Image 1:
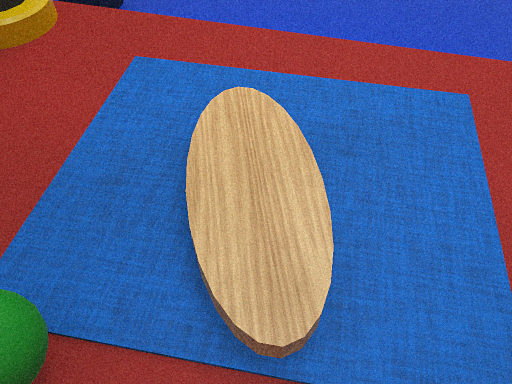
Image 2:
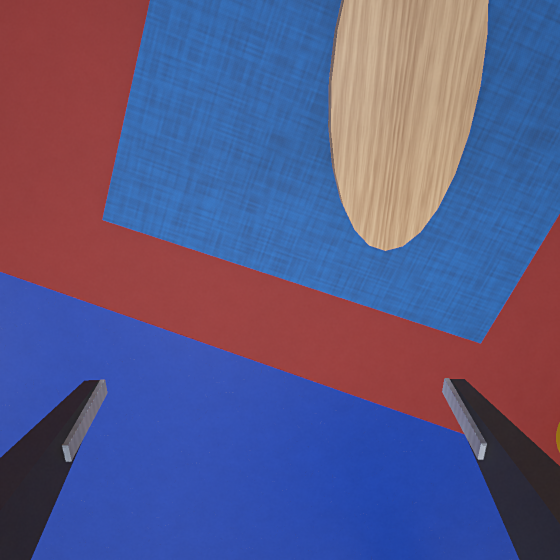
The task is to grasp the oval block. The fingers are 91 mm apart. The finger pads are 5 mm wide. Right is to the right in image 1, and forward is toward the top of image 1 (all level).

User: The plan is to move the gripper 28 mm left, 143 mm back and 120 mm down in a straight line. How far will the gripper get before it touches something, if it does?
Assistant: All the way
